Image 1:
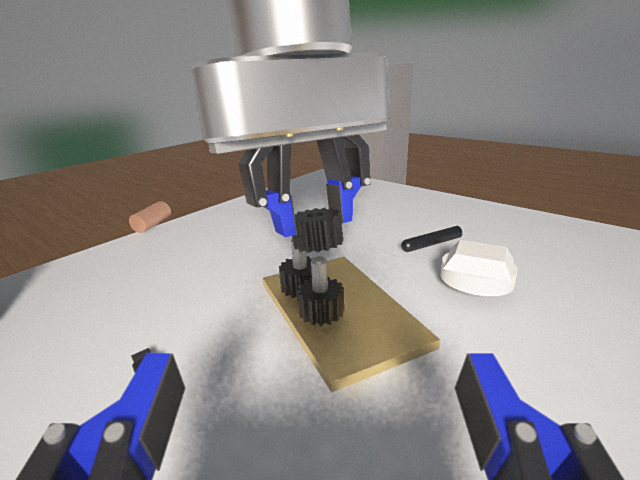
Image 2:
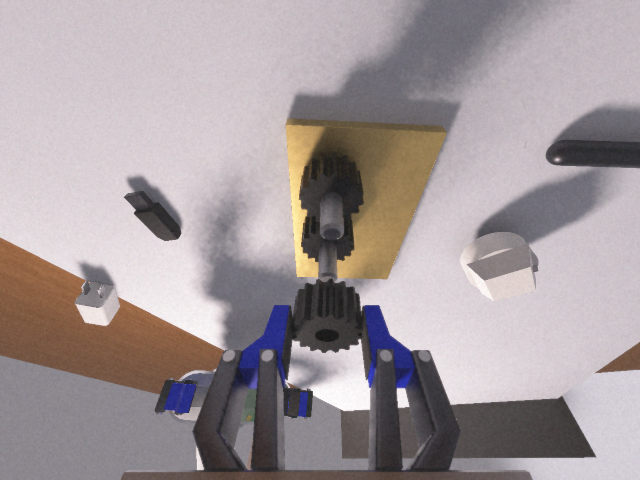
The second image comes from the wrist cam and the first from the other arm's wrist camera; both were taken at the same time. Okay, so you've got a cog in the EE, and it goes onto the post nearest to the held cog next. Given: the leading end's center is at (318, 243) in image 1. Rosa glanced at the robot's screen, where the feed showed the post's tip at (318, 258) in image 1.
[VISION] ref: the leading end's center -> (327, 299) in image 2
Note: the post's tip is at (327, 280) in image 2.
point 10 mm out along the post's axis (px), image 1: (318, 246)
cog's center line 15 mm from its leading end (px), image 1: (315, 223)
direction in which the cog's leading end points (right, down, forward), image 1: [0.11, 0.94, 0.33]
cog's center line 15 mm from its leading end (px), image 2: (327, 324)
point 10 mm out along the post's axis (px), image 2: (327, 295)
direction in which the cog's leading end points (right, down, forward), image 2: [0.02, -0.62, 0.78]
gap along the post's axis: 0.012 m
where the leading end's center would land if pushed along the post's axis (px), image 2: (327, 280)
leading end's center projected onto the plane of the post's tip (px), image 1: (319, 258)

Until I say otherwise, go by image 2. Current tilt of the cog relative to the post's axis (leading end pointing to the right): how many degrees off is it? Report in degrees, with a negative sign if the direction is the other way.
1

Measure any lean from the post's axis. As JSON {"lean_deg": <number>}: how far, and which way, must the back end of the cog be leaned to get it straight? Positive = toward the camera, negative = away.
{"lean_deg": -8}

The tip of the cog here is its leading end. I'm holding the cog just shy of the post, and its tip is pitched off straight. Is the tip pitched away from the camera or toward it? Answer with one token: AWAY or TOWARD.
AWAY

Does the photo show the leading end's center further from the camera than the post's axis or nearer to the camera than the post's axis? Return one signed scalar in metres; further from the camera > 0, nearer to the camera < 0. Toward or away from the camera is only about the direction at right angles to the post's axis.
0.000
